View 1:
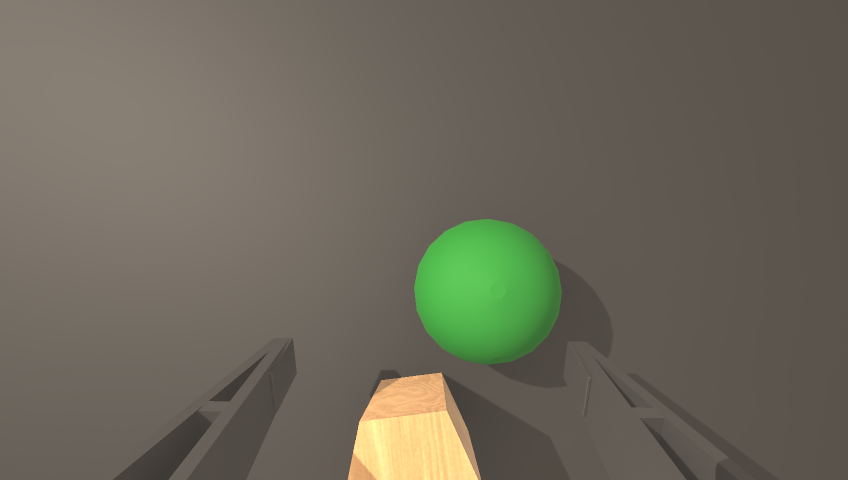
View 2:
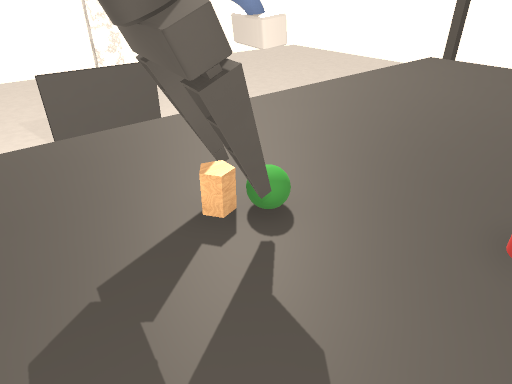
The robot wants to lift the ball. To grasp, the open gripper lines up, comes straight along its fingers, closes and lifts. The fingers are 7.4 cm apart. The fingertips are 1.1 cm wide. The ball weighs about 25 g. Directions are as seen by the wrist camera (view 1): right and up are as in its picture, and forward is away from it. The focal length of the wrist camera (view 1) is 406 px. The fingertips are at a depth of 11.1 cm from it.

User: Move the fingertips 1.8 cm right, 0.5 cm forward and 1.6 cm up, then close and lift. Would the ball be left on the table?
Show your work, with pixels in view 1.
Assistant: Open fingertips: [364, 294] and [623, 296]
Their height above the table: 2.8 cm
Way in: clear.
The fingers overlap it by 1.5 cm from their tips.
Width at the pads: 4.0 cm
Once gripped, the pads press on it about 20° from head-on.
Weight: about 25 g
Center of mass: [486, 290]
The pads can hold that.
Answer: No.
